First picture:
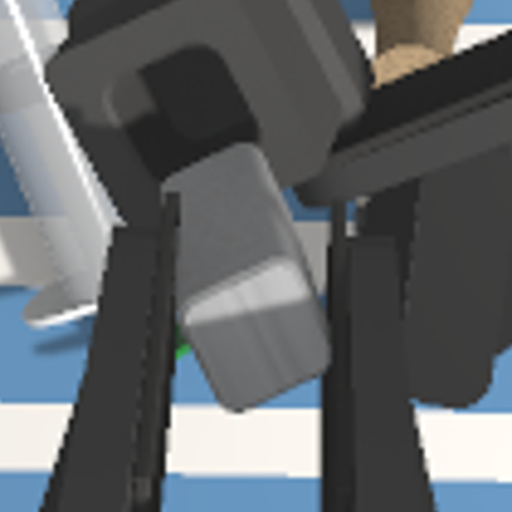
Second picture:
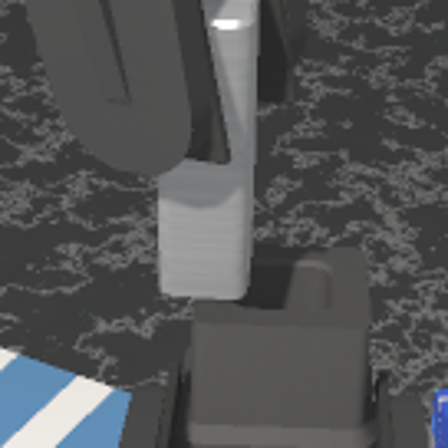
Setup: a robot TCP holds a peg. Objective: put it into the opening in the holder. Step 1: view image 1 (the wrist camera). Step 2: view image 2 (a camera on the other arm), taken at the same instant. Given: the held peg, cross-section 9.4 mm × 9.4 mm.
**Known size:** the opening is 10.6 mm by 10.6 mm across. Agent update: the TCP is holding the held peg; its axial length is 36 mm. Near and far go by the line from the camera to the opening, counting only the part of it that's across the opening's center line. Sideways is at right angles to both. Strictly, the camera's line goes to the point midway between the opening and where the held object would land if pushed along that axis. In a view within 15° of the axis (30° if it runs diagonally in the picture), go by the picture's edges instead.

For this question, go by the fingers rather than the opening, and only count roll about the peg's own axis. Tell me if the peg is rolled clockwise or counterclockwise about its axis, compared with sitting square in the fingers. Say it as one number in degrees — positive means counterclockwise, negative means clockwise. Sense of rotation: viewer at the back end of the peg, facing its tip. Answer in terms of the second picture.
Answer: +27.8
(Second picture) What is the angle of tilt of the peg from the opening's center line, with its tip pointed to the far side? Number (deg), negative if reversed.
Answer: +16.5
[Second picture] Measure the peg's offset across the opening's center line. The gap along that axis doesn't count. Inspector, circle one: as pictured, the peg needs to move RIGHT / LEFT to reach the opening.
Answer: Right
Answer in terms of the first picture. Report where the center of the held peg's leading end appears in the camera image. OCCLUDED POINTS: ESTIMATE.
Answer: (226, 206)
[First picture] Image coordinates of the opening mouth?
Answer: (181, 118)
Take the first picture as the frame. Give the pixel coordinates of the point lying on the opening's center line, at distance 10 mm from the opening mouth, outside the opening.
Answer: (155, 160)
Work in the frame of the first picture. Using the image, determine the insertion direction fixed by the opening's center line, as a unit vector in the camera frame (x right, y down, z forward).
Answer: [0.15, -0.33, 0.93]
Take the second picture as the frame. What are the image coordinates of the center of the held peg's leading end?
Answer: (206, 270)
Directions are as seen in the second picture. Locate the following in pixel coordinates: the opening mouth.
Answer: (282, 283)
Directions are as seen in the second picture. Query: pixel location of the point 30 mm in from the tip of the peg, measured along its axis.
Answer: (207, 45)
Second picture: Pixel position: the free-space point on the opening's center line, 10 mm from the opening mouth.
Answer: (286, 200)
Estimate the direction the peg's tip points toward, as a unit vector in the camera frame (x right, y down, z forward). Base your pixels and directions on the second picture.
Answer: [-0.06, 0.73, 0.69]
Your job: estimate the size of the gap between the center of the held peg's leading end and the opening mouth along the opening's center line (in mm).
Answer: 1.4 mm
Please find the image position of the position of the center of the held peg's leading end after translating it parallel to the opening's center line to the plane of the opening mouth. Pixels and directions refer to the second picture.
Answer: (206, 281)
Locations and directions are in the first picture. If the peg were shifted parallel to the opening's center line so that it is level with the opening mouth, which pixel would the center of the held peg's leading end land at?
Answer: (230, 200)
